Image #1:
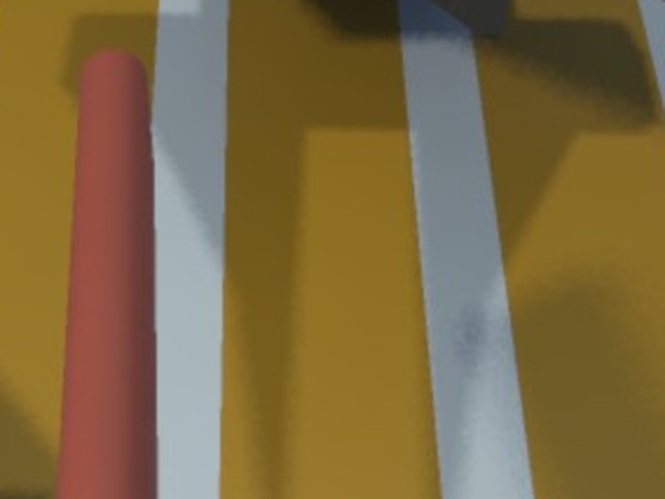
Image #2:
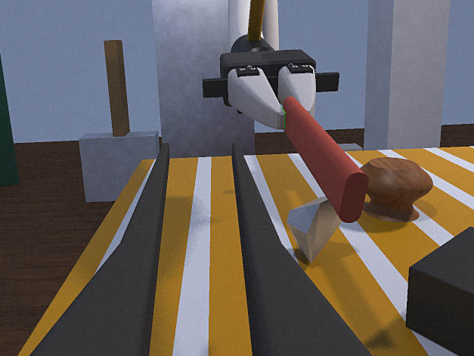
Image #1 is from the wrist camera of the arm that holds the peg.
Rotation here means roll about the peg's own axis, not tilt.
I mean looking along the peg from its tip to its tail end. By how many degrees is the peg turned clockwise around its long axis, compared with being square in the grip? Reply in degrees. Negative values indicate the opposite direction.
6

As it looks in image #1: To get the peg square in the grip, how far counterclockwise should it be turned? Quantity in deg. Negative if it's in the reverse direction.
-6

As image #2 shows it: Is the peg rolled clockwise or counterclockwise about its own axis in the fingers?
Clockwise

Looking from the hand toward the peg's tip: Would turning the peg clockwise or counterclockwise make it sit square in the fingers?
Clockwise
